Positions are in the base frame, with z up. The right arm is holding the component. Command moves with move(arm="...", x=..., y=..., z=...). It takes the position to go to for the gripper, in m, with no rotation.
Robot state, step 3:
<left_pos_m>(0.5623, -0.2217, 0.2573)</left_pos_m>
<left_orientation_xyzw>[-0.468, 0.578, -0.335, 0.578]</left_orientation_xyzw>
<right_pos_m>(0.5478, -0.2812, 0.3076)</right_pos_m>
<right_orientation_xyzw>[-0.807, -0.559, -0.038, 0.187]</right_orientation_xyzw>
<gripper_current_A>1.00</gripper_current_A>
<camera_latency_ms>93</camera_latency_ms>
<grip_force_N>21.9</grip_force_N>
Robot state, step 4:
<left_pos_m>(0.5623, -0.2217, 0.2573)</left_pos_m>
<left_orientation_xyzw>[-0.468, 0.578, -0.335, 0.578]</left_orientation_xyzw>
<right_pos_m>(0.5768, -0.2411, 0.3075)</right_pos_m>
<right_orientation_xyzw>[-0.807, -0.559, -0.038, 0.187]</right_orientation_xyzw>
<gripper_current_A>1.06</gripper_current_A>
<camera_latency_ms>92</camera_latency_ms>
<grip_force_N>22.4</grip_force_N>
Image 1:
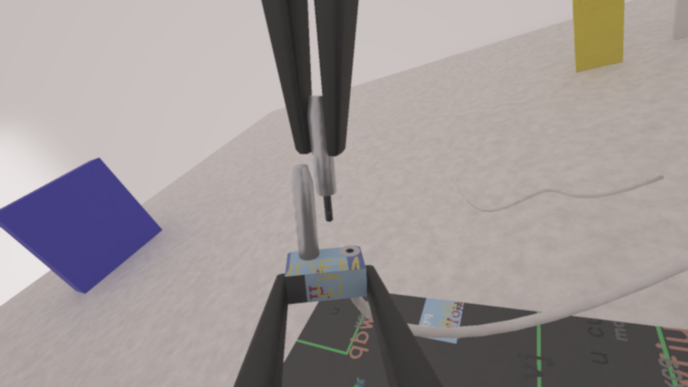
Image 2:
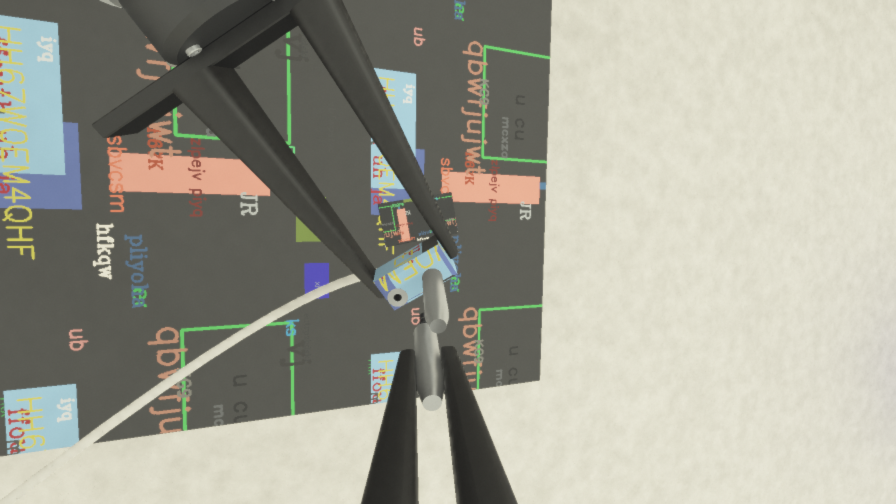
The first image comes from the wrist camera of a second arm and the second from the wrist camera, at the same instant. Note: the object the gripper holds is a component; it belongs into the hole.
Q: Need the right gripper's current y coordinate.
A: -0.2411 m

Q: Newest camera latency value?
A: 92 ms

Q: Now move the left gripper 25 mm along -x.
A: move(arm="left", x=0.5373, y=-0.2217, z=0.2573)

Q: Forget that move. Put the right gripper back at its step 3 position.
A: move(arm="right", x=0.5478, y=-0.2812, z=0.3076)
